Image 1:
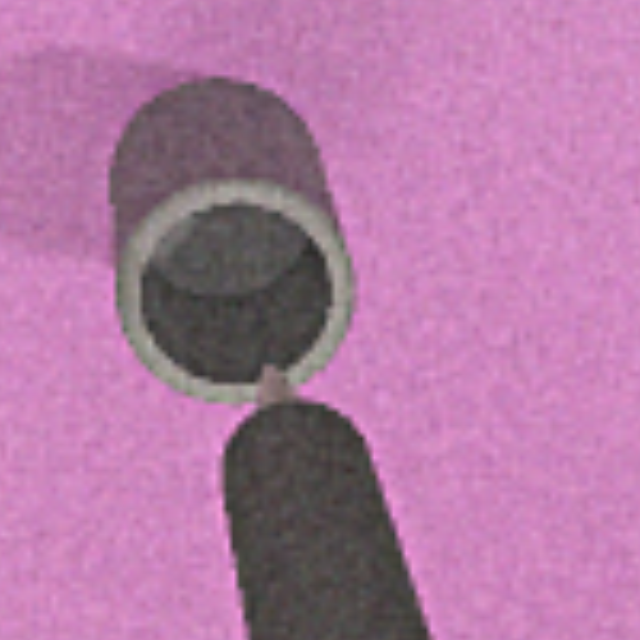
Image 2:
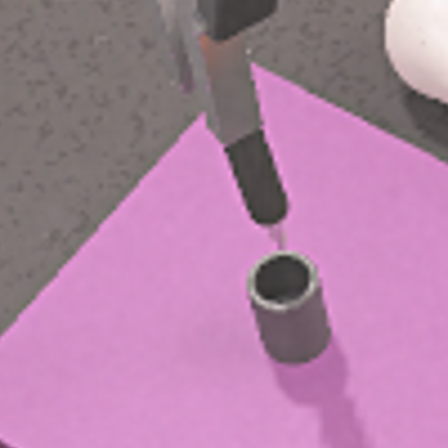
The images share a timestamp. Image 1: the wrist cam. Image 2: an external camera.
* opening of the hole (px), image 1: (235,294)
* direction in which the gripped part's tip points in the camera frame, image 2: [0.11, 0.49, 0.86]
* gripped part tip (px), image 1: (270,373)
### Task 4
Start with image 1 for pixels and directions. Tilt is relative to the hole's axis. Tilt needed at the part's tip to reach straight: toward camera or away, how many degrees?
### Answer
Toward, 3°
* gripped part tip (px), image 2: (284,250)
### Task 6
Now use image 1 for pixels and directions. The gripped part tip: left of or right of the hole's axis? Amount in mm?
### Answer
1.4 mm right
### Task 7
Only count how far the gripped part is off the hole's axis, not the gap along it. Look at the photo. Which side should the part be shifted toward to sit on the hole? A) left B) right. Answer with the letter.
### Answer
A
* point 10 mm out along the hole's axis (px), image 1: (245,353)
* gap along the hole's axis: 6.7 mm
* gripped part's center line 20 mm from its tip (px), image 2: (265,200)
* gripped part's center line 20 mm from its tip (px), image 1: (301,493)
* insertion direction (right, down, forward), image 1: [0.00, -0.19, 0.98]
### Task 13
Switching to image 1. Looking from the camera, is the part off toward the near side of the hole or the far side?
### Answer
Far side
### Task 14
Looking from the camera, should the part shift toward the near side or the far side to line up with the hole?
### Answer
Near side
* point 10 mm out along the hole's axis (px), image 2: (275,254)
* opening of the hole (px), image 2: (282,279)
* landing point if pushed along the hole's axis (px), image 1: (263,333)
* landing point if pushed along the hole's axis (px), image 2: (288,267)
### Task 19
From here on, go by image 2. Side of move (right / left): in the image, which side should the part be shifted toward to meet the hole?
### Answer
Left
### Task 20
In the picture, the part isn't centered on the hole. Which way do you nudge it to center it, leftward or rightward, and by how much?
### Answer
Leftward, 2.0 mm
